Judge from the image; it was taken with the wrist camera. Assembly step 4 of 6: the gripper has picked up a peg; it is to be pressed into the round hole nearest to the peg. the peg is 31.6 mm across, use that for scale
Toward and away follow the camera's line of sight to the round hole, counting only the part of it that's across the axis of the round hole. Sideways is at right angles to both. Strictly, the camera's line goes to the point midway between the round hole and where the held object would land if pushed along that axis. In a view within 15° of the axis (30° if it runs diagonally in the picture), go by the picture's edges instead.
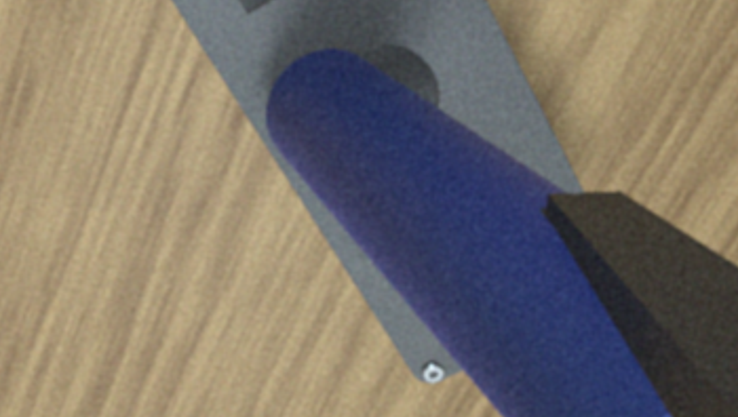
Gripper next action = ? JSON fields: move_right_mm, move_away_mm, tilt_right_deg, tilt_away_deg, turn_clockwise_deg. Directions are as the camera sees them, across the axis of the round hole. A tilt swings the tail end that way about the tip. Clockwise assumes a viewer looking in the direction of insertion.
{"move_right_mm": 13.1, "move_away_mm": 7.0, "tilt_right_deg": -13, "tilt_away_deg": -1, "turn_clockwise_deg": 0}

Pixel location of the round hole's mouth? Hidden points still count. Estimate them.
x=377, y=101

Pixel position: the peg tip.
x=322, y=106

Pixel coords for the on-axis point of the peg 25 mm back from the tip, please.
x=363, y=142

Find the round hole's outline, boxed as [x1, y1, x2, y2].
[315, 43, 439, 157]

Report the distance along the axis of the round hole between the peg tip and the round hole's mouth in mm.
4.1 mm

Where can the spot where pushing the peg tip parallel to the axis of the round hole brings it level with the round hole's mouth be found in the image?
x=320, y=100

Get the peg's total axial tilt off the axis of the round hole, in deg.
13°
